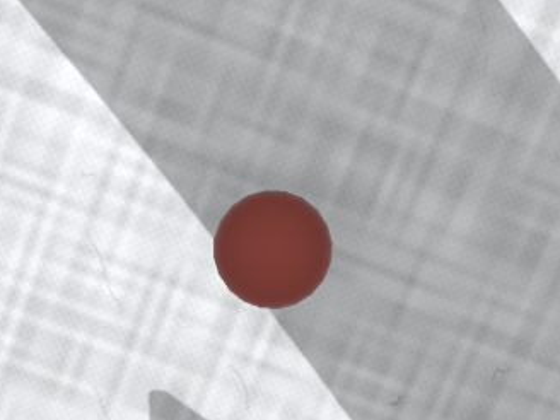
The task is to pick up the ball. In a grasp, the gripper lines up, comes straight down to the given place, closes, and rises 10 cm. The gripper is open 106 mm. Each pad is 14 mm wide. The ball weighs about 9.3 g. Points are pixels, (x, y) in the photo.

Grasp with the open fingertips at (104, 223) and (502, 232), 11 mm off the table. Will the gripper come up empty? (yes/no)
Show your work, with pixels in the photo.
Way in: clear.
The fingers overlap it by 20 mm from their tips.
Width at the pads: 30 mm
Once gripped, the pads press on it head-on.
Weight: about 9.3 g
Center of mass: (272, 249), 5 mm horizontally from the middle of where it's gripped
The pads can hold that.
Answer: no
